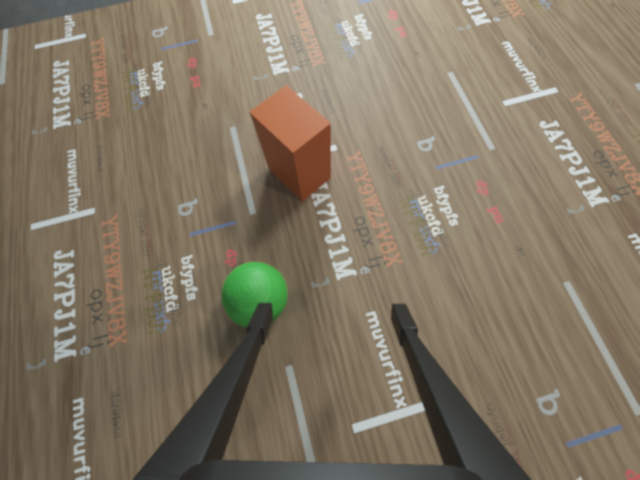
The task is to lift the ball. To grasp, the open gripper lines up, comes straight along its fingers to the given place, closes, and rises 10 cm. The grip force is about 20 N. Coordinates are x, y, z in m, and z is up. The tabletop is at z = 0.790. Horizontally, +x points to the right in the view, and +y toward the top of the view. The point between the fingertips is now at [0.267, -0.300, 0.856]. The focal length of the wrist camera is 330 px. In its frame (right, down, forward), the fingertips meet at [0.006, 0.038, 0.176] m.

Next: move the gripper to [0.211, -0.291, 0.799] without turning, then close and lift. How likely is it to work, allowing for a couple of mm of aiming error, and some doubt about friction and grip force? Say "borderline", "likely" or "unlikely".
borderline

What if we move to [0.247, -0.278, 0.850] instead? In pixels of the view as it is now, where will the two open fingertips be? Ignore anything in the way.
[242, 273] and [351, 274]

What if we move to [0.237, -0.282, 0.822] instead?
[237, 291] and [333, 291]

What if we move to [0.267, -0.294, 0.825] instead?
[281, 308] and [381, 309]
